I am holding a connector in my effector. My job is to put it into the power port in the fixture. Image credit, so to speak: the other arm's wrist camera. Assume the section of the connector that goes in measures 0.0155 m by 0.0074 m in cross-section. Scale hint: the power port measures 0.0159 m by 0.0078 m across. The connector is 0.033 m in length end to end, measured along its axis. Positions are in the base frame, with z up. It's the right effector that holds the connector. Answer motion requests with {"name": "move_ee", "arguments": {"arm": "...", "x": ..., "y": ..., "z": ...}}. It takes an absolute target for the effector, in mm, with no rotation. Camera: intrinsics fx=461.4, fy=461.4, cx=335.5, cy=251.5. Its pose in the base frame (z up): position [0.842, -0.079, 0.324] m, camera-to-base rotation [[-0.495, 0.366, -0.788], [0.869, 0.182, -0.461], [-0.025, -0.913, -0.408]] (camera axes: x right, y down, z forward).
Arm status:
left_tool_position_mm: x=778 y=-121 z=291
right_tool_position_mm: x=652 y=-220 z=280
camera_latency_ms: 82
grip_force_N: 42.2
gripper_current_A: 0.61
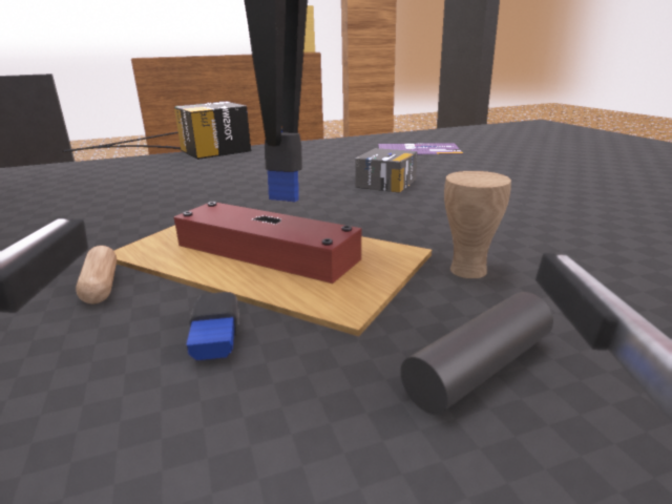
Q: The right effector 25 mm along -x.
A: {"name": "move_ee", "arguments": {"arm": "right", "x": 627, "y": -220, "z": 280}}

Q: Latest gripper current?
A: 0.61 A
